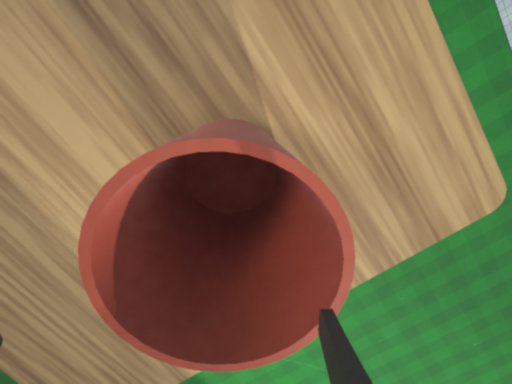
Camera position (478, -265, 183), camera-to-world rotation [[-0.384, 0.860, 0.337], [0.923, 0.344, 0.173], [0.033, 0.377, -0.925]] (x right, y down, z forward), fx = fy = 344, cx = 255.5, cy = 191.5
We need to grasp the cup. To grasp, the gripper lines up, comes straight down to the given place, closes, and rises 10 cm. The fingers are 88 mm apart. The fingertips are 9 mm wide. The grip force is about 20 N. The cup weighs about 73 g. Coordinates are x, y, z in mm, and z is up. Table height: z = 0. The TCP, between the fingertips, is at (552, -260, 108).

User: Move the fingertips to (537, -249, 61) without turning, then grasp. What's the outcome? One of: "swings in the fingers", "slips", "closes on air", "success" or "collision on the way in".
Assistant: success
